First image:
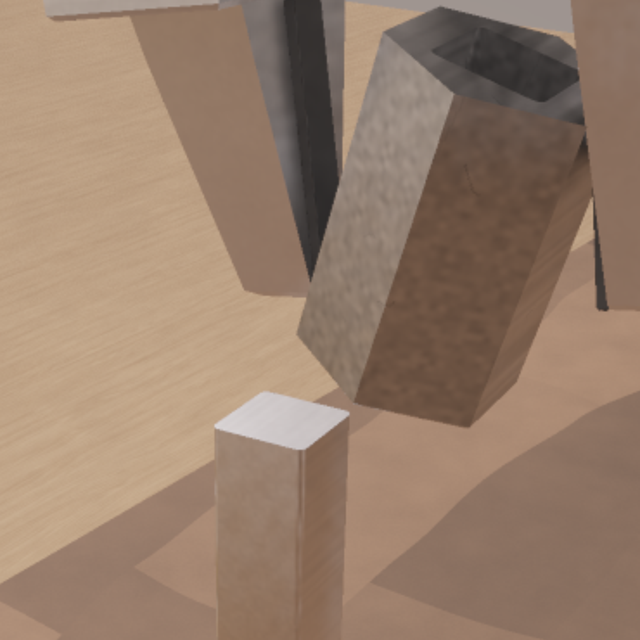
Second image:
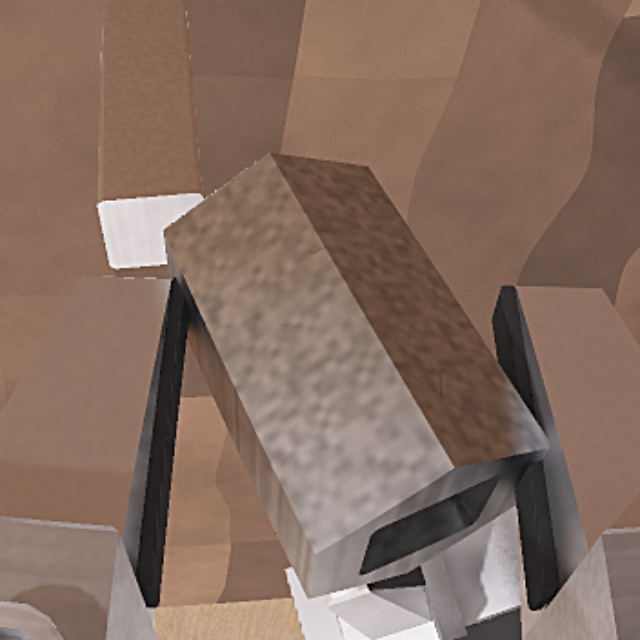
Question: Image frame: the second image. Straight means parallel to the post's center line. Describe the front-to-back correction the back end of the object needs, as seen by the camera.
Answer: Leaning toward the camera
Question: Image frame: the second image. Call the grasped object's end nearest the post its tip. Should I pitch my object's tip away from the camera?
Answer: Yes.
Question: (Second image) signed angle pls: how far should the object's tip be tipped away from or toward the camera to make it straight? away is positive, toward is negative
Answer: +3°
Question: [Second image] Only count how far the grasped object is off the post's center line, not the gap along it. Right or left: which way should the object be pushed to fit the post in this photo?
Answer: It should be pushed to the left.
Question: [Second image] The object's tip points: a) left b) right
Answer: a
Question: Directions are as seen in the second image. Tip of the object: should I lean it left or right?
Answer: Right.
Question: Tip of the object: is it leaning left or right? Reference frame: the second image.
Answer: Left.
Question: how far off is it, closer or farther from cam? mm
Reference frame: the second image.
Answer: closer, 5.1 mm
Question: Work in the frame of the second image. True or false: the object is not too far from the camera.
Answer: True
